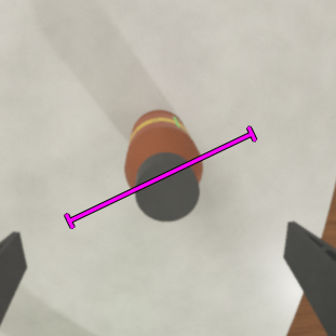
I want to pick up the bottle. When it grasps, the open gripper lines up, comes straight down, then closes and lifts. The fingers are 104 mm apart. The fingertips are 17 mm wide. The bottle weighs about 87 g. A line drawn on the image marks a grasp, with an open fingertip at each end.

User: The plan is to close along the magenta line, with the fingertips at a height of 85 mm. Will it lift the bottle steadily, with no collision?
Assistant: Yes
